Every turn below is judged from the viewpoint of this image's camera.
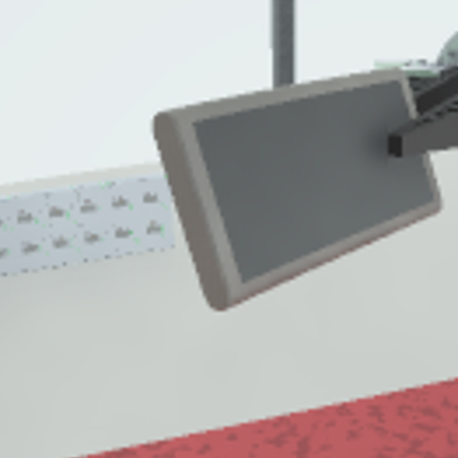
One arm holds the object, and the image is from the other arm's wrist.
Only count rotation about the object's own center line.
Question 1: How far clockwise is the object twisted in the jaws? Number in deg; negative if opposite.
-19

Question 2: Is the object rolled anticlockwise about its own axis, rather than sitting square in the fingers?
Yes
